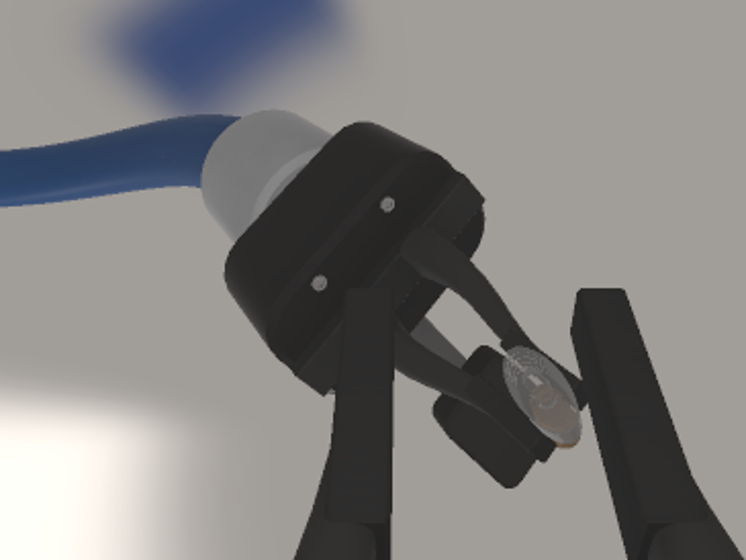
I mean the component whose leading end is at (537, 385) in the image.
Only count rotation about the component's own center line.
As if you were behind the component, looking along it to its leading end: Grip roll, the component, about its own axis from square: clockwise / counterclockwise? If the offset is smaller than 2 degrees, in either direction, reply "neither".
Counterclockwise
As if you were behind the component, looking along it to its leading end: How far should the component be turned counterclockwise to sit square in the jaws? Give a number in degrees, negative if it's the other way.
-11
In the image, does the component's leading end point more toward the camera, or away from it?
Toward
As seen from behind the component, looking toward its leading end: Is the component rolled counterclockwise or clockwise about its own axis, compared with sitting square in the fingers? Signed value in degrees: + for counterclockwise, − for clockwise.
11
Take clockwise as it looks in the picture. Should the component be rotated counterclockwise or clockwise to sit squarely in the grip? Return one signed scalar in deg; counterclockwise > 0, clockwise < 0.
11
